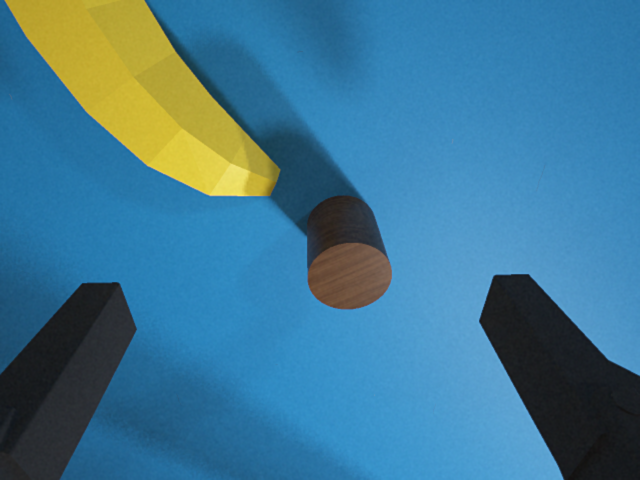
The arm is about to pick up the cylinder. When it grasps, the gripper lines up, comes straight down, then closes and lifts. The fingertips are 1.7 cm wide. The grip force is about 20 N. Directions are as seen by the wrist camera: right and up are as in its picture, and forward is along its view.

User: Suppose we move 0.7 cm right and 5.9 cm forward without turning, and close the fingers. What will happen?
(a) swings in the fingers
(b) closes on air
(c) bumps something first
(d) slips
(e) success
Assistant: d

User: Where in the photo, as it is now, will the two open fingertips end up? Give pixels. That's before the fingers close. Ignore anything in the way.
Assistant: (218, 280) and (439, 276)

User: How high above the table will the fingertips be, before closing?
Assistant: 1.1 cm
